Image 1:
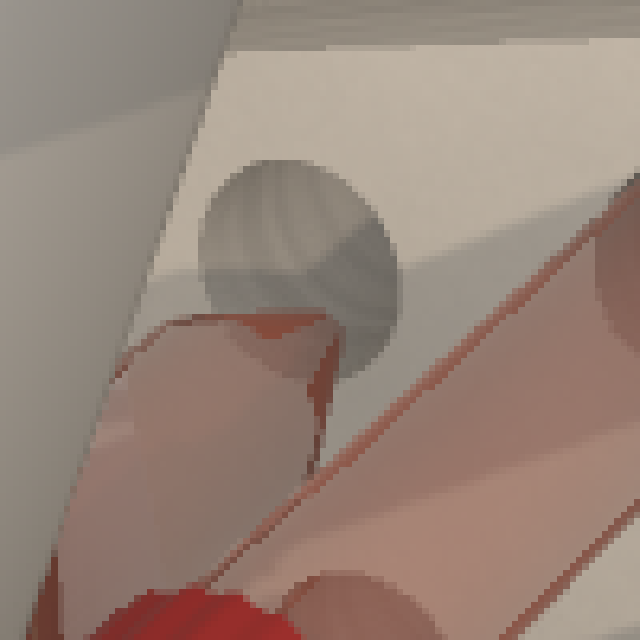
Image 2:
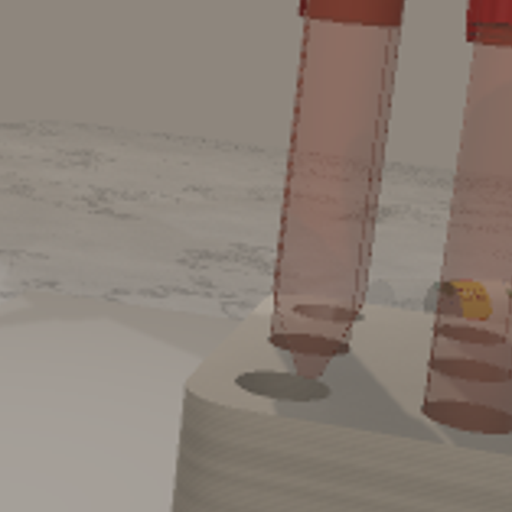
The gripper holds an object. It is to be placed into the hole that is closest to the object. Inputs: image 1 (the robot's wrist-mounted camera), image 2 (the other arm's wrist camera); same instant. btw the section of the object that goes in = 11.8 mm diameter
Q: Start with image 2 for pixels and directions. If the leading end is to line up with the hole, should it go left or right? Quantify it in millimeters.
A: left, 3.0 mm
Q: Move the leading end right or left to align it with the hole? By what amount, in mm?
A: left, 3.0 mm
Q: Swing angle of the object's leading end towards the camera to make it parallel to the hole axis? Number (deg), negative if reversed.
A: 0
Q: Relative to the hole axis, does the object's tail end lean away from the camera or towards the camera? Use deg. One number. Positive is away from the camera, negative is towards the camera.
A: 0
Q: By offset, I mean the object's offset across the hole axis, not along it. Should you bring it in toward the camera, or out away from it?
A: In toward the camera
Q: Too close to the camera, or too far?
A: Too far.
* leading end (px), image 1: [319, 335]
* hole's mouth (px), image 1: [298, 272]
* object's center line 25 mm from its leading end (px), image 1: [75, 549]
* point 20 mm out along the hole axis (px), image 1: [105, 437]
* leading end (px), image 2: [308, 375]
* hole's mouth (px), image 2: [283, 385]
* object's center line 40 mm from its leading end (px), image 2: [347, 64]
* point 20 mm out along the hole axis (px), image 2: [302, 233]
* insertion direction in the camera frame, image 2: [-0.11, 0.98, 0.15]
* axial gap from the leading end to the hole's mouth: 1.5 mm
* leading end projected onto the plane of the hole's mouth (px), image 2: [307, 386]
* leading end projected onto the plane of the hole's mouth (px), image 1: [332, 324]
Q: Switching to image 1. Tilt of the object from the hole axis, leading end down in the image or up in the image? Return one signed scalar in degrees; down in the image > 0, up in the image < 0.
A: 0
